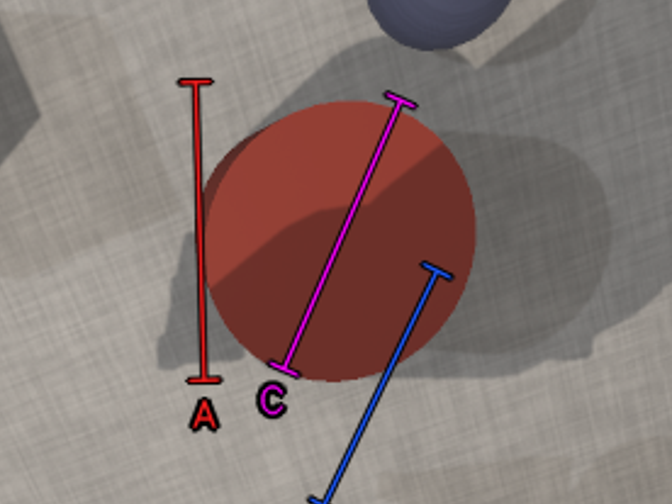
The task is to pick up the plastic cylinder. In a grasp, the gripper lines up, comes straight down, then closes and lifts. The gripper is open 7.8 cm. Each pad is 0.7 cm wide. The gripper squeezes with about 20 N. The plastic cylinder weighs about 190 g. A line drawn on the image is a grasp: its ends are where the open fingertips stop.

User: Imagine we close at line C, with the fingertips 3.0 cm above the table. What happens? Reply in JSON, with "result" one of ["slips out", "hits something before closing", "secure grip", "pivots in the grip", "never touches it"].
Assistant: {"result": "secure grip"}
